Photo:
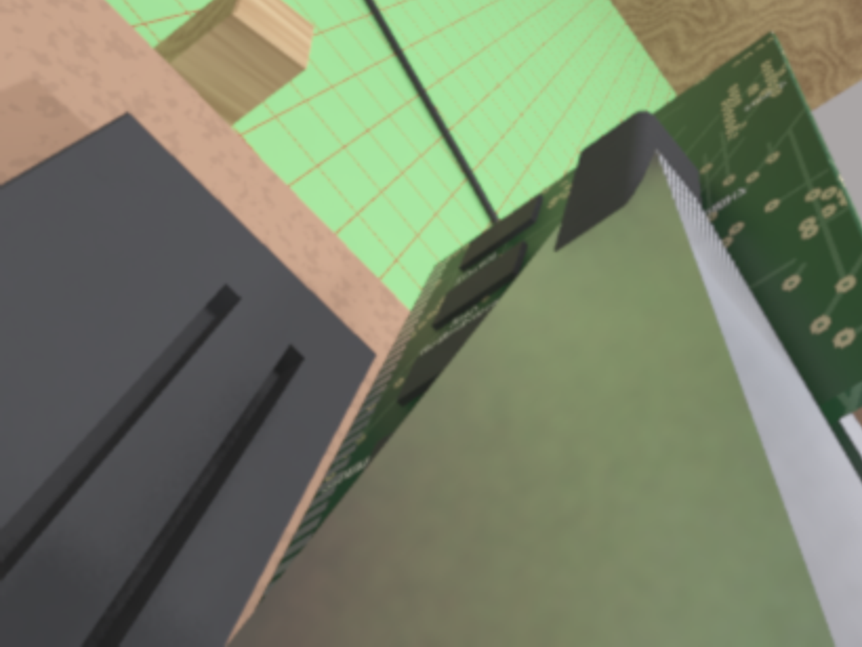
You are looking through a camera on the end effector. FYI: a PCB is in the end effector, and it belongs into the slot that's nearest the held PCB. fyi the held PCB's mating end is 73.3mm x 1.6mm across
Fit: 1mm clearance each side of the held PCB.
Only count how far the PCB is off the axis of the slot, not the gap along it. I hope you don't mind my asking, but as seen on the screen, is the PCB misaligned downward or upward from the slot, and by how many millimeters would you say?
Downward, 1 mm
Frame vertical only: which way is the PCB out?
Toward the bottom
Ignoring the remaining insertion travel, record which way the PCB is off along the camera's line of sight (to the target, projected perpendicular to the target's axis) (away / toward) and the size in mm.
Toward, 1 mm
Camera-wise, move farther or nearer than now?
Farther
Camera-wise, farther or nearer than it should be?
Nearer
